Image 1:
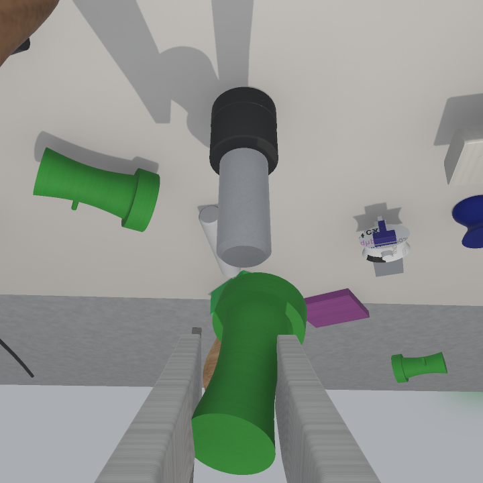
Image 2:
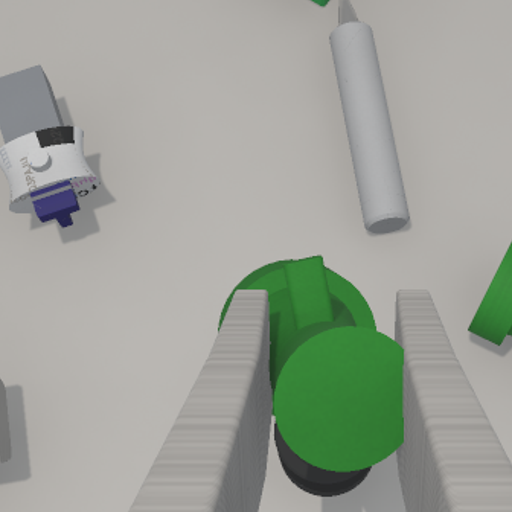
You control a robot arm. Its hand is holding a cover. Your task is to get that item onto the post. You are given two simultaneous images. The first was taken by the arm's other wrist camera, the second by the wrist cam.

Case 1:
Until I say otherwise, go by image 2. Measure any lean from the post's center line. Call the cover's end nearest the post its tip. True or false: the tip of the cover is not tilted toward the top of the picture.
False
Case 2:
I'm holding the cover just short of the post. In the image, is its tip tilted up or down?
Up
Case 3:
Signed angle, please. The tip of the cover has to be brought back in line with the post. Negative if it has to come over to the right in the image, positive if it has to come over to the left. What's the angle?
-11.7°
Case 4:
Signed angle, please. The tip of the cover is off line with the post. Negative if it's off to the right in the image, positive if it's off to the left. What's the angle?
11.7°
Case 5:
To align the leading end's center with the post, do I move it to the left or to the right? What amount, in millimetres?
right, 6.3 mm
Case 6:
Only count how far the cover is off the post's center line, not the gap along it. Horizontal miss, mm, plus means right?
-6.3 mm
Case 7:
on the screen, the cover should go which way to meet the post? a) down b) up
a
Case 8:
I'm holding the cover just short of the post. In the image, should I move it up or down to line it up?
down
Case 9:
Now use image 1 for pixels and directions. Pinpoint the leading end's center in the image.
(262, 308)
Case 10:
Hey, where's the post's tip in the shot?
(243, 257)
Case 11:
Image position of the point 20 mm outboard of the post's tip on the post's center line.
(243, 314)
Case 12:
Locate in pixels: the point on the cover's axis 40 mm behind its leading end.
(236, 411)
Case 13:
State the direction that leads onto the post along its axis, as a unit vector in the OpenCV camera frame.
[0.00, -0.85, 0.53]
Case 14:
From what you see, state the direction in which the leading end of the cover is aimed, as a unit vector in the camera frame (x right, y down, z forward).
[0.20, -0.50, 0.85]
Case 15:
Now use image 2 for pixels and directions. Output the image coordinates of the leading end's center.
(292, 333)
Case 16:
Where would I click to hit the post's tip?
(325, 393)
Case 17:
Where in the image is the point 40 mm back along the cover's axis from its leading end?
(334, 384)
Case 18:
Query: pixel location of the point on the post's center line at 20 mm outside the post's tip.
(324, 369)
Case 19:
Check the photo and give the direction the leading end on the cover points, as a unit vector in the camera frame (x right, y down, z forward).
[-0.20, -0.23, 0.95]
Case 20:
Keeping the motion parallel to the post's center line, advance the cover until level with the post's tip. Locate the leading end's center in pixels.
(295, 353)
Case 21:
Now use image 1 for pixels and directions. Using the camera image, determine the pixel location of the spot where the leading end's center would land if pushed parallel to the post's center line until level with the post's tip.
(261, 269)
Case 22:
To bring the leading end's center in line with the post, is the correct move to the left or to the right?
left
